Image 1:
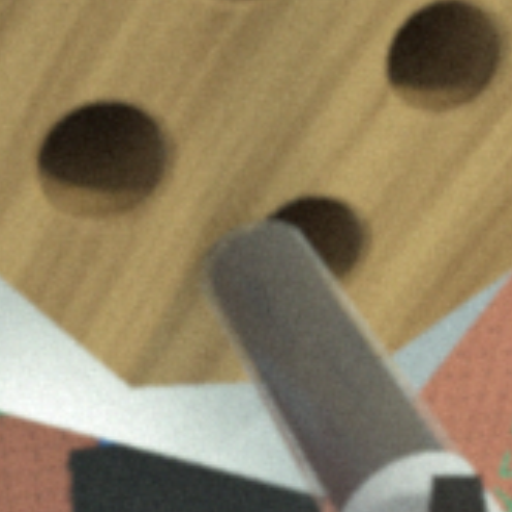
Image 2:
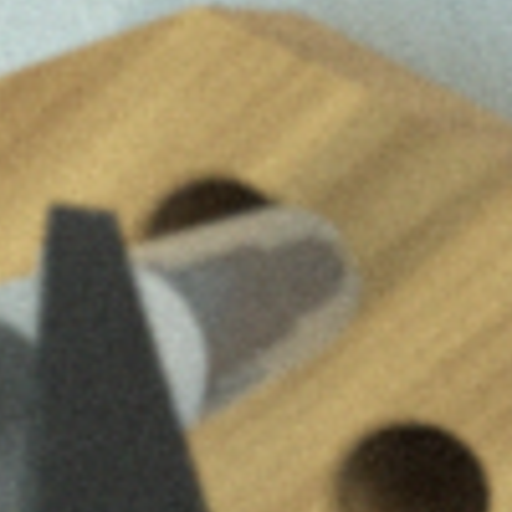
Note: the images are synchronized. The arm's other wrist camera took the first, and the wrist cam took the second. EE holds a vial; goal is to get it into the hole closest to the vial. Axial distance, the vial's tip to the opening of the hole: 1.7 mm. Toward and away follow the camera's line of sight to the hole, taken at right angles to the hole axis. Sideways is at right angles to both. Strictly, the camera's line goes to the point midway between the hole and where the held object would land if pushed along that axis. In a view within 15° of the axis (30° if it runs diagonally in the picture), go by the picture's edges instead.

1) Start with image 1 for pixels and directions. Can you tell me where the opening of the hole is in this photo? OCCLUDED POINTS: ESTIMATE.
[309, 252]
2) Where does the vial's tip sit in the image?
[254, 267]
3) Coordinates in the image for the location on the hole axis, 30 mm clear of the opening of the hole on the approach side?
[376, 358]
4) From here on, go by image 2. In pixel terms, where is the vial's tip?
[287, 281]
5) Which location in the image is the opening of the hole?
[215, 256]
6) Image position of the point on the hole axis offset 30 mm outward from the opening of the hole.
[136, 291]
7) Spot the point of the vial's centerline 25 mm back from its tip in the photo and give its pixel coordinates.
[222, 311]
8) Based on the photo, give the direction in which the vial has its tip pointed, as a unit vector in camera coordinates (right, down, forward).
[0.40, -0.08, 0.91]
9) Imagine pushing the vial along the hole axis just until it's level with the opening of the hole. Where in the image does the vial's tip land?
[290, 279]
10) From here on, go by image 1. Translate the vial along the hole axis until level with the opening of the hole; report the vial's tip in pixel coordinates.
[251, 262]
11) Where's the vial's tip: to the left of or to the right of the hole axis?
left
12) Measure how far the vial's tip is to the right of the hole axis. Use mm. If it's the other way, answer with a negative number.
-8.8
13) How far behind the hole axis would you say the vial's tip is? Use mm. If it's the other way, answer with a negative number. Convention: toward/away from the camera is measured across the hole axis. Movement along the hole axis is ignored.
-4.1
